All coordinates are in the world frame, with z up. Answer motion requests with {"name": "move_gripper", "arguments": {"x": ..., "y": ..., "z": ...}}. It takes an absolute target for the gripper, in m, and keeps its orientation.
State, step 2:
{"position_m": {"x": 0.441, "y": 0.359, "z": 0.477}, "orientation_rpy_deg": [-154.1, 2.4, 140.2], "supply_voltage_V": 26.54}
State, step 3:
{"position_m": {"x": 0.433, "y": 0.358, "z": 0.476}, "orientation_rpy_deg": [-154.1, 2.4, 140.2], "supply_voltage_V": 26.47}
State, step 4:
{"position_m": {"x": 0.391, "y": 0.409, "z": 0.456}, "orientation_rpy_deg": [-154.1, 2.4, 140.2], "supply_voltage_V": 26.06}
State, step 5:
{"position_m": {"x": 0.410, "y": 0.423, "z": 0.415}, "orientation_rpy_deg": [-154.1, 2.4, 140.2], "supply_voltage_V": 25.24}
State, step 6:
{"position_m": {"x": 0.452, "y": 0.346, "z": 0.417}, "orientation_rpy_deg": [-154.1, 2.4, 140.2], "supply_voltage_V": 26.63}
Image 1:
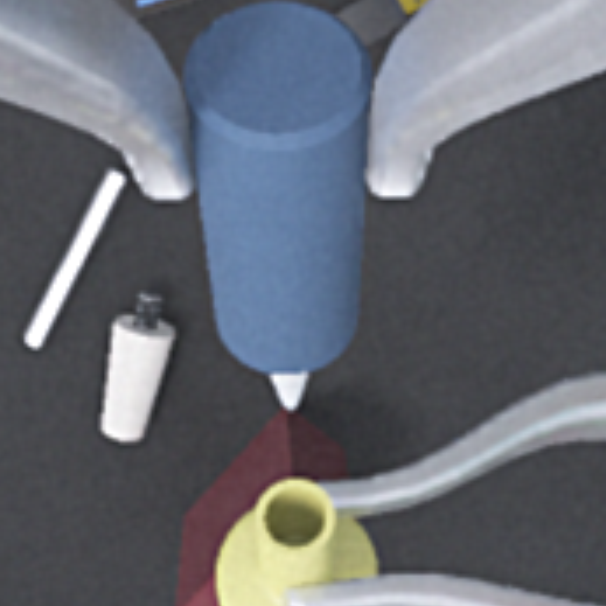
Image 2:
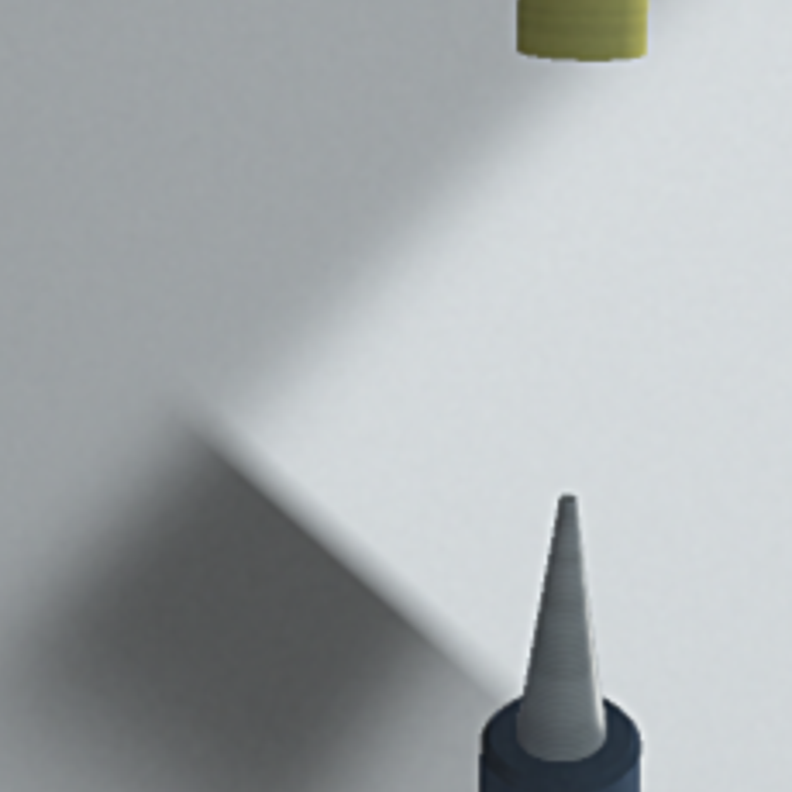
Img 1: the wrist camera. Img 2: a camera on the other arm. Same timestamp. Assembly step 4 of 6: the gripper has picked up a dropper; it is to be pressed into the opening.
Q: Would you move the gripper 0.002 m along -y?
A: {"name": "move_gripper", "arguments": {"x": 0.452, "y": 0.344, "z": 0.417}}
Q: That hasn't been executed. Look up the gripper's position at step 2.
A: {"x": 0.441, "y": 0.359, "z": 0.477}
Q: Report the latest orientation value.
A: [-154.1, 2.4, 140.2]
